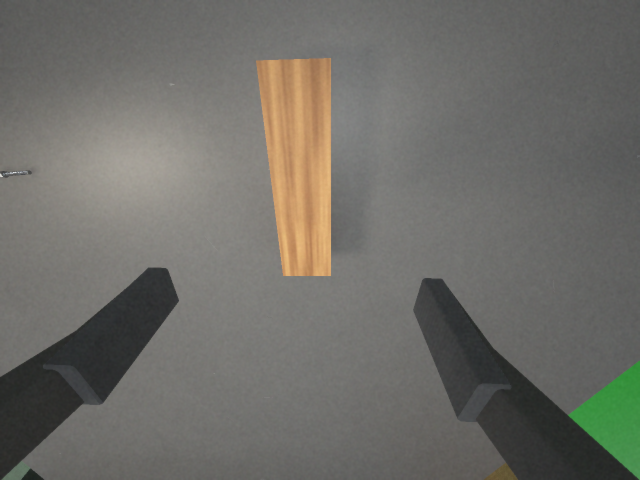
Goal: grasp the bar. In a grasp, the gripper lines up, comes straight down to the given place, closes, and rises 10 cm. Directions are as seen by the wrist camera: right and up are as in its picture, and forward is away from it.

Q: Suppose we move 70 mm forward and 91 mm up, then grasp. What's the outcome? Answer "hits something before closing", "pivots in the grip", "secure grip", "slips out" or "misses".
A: secure grip
